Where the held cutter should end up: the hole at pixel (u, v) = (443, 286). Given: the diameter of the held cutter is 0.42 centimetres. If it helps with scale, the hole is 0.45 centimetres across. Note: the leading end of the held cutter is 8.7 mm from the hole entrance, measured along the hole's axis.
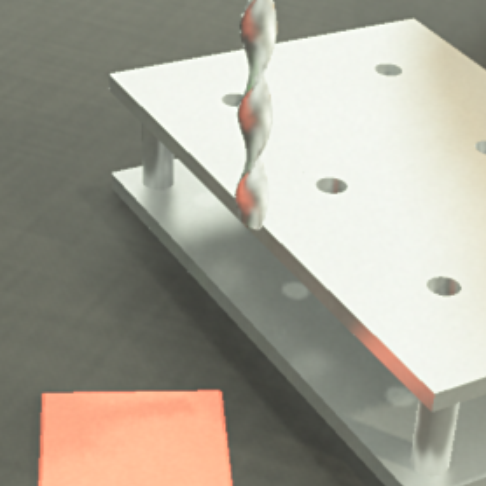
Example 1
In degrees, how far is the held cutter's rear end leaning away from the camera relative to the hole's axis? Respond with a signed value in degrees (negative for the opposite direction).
1
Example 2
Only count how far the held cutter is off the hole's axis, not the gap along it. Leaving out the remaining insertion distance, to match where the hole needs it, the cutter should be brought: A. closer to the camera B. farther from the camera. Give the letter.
B
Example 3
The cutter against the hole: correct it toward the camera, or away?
away
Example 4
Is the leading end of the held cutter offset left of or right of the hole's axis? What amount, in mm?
Left, 25 mm
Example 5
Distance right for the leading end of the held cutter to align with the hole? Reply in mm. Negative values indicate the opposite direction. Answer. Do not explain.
25
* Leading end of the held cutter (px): (251, 221)
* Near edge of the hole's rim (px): (443, 296)
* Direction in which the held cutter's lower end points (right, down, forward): [-0.08, 0.77, 0.63]
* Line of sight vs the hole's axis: 57°
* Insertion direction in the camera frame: [-0.09, 0.76, 0.65]
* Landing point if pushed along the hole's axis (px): (248, 281)
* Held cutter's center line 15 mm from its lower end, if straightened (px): (256, 108)
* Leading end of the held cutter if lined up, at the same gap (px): (452, 227)
